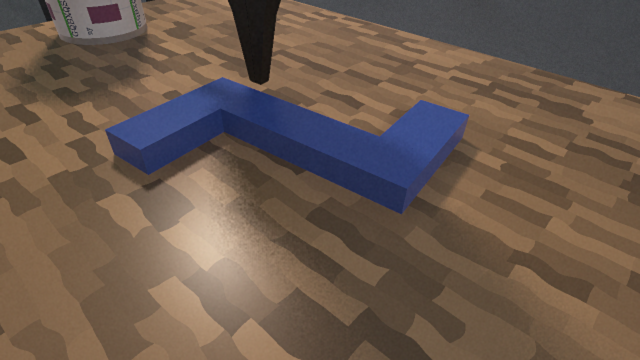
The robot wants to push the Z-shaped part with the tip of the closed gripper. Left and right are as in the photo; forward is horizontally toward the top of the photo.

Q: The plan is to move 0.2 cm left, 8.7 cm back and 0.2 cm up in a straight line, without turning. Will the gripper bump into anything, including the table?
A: Yes.
